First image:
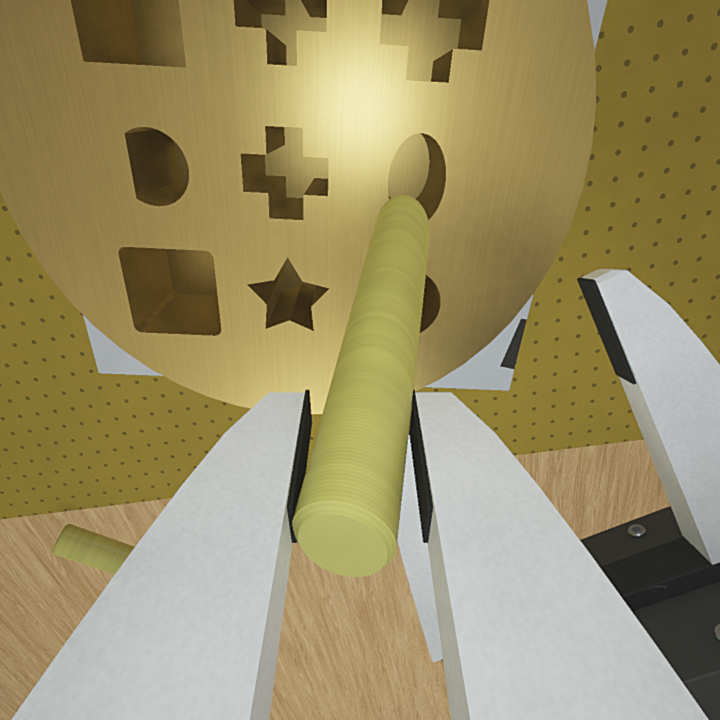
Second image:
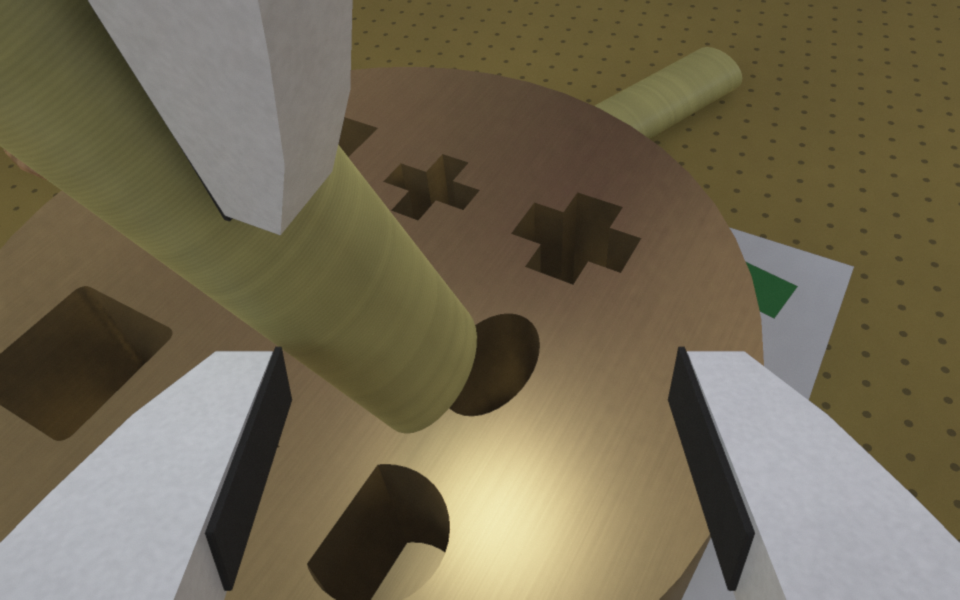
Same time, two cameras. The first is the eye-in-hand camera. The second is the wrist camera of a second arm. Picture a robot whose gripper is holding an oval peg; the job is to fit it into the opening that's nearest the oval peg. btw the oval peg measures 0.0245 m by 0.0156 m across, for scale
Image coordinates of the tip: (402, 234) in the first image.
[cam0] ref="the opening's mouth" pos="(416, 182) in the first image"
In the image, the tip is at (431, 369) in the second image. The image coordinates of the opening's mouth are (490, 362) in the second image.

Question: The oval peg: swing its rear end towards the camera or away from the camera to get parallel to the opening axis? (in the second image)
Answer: Away
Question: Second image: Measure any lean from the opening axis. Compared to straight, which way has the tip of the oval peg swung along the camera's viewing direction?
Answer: Away from the camera
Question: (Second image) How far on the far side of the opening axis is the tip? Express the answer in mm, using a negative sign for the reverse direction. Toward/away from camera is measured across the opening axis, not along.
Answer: -7.4
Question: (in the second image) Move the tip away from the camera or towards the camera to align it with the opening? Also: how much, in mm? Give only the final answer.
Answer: Away, 7.4 mm
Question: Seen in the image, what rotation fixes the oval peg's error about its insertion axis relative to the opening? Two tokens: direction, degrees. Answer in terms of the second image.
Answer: clockwise 3
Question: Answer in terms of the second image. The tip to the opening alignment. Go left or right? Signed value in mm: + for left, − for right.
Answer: -10.9
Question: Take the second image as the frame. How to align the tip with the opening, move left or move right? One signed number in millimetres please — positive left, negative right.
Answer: -10.9
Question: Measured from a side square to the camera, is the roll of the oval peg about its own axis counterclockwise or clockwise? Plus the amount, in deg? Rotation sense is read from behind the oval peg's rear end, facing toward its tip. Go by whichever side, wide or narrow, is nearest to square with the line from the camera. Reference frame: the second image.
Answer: Counterclockwise, 22°
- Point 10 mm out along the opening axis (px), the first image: (420, 187)
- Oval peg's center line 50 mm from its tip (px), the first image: (378, 359)
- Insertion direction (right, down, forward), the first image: [0.00, -0.49, 0.87]
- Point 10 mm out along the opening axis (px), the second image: (487, 330)
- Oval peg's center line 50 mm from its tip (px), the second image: (265, 207)
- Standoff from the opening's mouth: 11.0 mm
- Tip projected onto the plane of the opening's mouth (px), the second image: (438, 403)
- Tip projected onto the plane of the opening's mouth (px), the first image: (399, 225)
